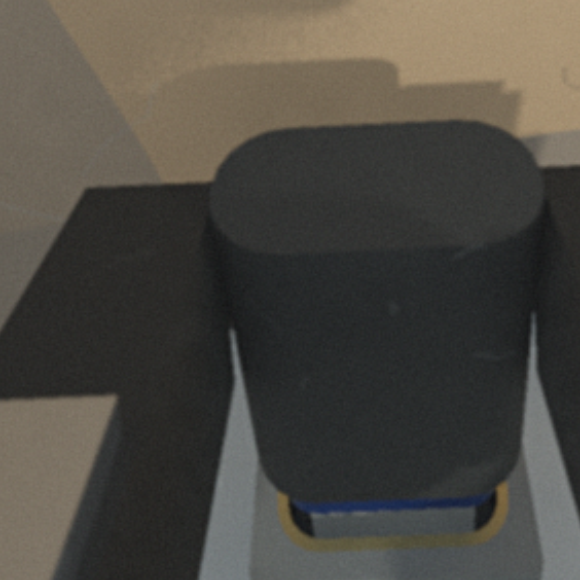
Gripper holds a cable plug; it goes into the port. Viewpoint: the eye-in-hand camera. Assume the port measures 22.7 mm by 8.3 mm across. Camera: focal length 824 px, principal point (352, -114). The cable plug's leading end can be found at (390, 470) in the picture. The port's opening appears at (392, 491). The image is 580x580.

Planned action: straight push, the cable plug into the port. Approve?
Yes. It's lined up and straight, so push it straight in.
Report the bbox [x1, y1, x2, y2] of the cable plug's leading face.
[287, 428, 495, 515]
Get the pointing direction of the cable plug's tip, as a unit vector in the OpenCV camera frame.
[0.05, 0.87, 0.49]
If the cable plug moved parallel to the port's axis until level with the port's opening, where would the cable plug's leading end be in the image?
(391, 490)
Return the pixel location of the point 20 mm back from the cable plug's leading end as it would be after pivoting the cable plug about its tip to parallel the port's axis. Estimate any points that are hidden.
(385, 359)
